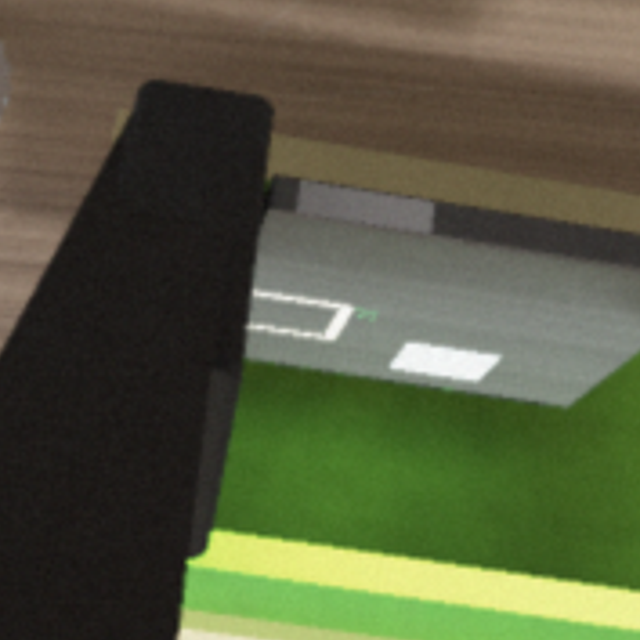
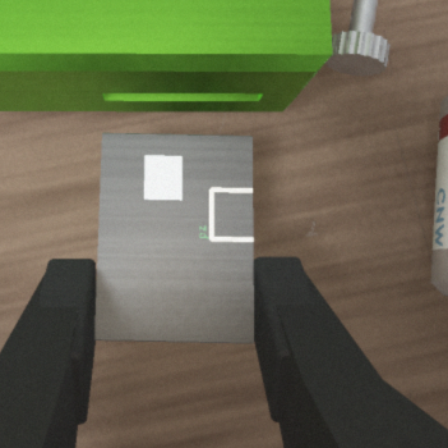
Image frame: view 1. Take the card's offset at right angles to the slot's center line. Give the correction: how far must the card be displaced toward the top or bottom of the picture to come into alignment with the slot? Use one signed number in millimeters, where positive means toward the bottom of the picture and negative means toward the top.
-2.9 mm

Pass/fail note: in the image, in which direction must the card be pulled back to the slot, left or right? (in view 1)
Left

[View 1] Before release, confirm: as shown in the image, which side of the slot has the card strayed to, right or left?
Right
